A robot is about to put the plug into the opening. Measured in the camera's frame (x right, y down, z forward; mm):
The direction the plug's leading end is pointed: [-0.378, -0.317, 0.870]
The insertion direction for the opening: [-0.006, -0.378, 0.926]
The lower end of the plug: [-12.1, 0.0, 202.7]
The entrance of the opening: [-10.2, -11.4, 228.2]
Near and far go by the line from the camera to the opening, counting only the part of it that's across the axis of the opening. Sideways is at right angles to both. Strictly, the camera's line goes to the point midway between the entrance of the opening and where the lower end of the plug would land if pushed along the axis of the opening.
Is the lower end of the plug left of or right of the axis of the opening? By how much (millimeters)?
left, 2.0 mm
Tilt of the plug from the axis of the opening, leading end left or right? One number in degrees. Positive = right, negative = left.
-21
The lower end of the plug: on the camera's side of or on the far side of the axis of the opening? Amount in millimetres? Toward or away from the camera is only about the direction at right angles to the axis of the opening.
far side, 1.2 mm
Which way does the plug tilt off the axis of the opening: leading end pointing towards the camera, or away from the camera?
away
